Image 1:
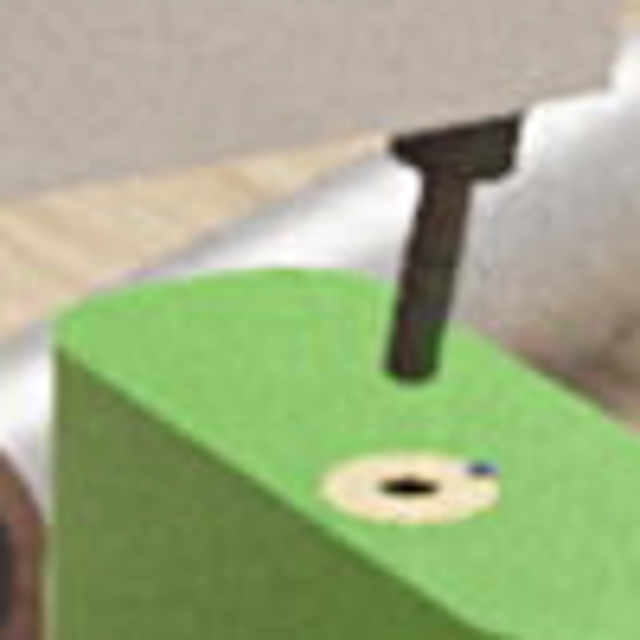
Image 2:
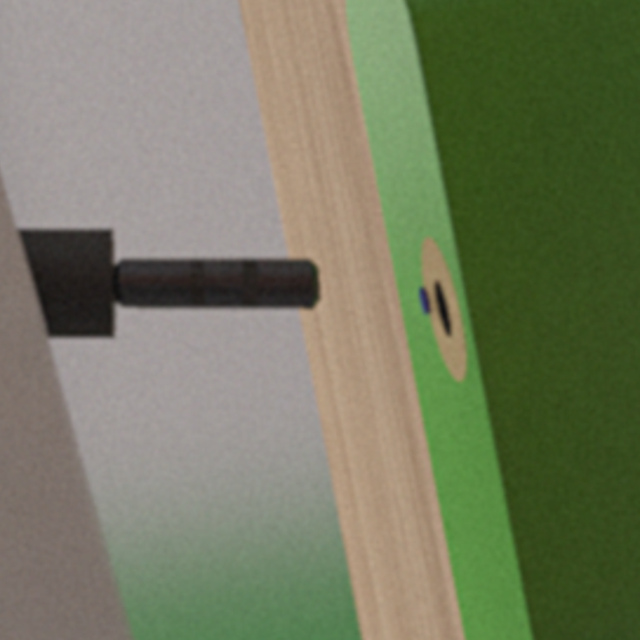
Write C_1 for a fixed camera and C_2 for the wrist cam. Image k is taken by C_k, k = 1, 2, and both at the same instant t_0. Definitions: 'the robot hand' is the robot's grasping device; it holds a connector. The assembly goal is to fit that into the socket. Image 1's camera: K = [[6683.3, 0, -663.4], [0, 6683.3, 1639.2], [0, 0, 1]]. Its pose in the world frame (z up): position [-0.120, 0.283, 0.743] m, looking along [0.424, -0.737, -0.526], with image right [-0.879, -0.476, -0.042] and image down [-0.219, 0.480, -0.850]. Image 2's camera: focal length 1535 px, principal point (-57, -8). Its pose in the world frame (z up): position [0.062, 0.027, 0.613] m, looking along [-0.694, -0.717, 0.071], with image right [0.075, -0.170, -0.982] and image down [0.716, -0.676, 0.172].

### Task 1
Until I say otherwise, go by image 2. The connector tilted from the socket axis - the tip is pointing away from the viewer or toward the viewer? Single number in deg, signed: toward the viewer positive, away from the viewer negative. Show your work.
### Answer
If it were straight, the connector would be seen about 82° from end-on
It's seen about 85° from end-on
Its tail end leans 85 - 82 = 3° away from the viewer, so its tip points toward the viewer
=> +3
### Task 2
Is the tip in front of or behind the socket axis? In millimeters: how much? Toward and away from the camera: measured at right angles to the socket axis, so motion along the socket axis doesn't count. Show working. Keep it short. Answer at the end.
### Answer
Image 2: tip at (319, 284), socket at (443, 308)
Image 1: tip at (407, 378), socket at (409, 488)
Let g be the gap along the axis, d the offset away from image 2's camera, and s the offset downward in image 2
s ≈ -2.9 mm
In image 2 it looks 7.7 mm out along the axis: 0.98 g + 0.2 d = 7.7
In image 1 it looks -0.4 mm across the axis (right is positive): 0.77 d - 0.64 s = -0.4
Solving: g = 8.5 mm, d = -2.9 mm
=> 2.9 mm in front
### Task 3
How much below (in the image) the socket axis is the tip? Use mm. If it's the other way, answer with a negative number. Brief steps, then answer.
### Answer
Tip at (319, 284), socket at (443, 308)
Gap along the axis ≈ 8.4 mm
Pushed straight in, it lands at (442, 264)
Its miss has a component of 43.7 px toward the top of the picture
Scale that way ≈ 14.96 px/mm
Offset = 43.7 / 14.96 = 2.9 mm
=> -2.9
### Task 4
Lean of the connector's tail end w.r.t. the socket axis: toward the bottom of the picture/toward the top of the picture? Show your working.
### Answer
Tip at (319, 284)
10 mm back along its center line: (171, 283)
If it were straight, that would be at (174, 307)
The difference has a component of 23.9 px toward the top of the picture
At about 14.77 px/mm, that's 23.9 / 14.77 = 1.6 mm
Its tail end leans asin(1.6 / 10) = 9° that way, so its tip points toward the bottom of the picture
=> up
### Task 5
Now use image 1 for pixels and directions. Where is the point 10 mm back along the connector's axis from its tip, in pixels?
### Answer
(439, 220)
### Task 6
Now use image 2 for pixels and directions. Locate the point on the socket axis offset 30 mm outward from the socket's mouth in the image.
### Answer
(18, 375)
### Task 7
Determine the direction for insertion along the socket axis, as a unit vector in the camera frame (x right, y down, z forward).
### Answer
[0.98, -0.17, -0.07]
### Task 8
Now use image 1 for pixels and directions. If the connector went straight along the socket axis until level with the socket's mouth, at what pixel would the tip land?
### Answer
(401, 515)
